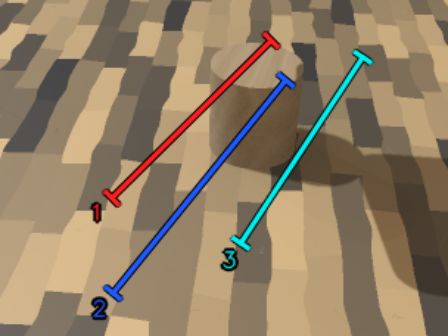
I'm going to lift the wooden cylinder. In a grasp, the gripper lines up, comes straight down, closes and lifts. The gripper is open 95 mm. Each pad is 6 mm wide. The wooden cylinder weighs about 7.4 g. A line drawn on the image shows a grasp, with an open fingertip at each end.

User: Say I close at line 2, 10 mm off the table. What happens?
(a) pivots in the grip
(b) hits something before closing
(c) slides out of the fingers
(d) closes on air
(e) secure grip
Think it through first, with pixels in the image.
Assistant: Open fingertips: (113, 293) and (285, 80)
Way in: clear.
The fingers overlap it by 16 mm from their tips.
Width at the pads: 24 mm
Once gripped, the pads press on it head-on.
Weight: about 7.4 g
Center of mass: (254, 105), 1 mm horizontally from the middle of where it's gripped
The pads can hold that.
Answer: e
